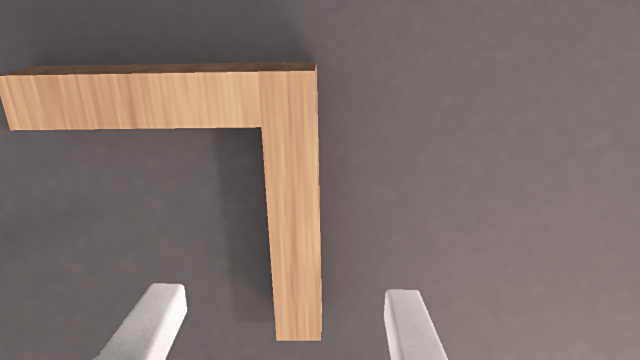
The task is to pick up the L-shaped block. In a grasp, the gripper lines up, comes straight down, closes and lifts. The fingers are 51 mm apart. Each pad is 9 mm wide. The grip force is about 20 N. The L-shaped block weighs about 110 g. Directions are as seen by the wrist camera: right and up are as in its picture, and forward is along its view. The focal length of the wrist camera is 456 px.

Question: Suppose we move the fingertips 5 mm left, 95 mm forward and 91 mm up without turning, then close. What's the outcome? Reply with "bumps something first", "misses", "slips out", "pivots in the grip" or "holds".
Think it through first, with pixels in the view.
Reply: Open fingertips: [234, 49] and [344, 51]
Their height above the table: 13 mm
Way in: clear.
Between the pads: nothing. They close 2 mm to the side of it.
Answer: misses

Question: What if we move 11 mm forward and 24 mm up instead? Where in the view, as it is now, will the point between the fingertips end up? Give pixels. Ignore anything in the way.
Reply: [287, 204]

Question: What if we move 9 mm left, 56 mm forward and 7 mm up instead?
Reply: [273, 244]

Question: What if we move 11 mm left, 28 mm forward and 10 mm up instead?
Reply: [255, 247]
